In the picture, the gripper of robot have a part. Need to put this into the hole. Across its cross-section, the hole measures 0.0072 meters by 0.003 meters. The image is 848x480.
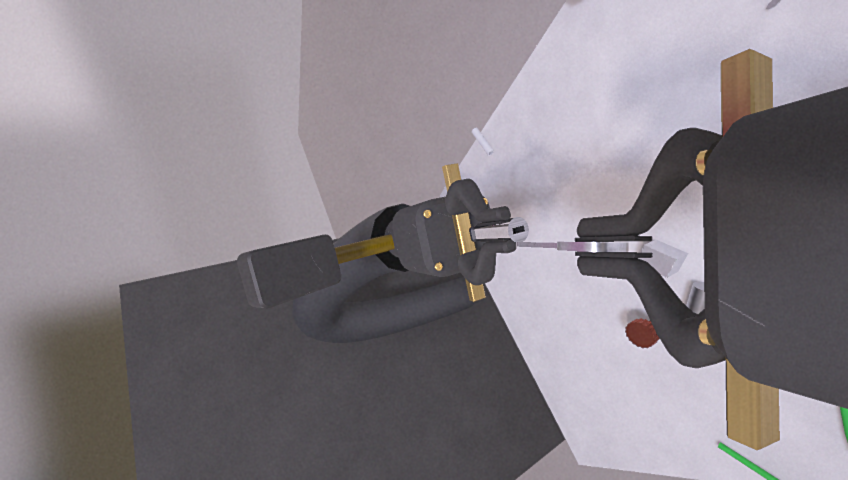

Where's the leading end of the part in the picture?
[518, 244]
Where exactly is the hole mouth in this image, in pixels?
[518, 229]
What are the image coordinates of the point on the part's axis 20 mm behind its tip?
[550, 245]
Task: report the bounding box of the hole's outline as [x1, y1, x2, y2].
[512, 225, 524, 234]
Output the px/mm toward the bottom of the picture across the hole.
2.1
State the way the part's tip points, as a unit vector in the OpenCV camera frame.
[-0.40, -0.01, 0.92]
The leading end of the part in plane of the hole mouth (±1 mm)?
yes
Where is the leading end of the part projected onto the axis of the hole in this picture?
[518, 229]
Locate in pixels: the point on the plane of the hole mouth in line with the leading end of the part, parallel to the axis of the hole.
[518, 244]
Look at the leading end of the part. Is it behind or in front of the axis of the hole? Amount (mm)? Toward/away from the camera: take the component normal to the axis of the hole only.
in front, 0.5 mm
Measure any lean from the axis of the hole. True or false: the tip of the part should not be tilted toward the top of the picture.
True
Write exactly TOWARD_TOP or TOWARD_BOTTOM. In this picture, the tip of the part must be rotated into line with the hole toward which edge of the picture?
TOWARD_BOTTOM
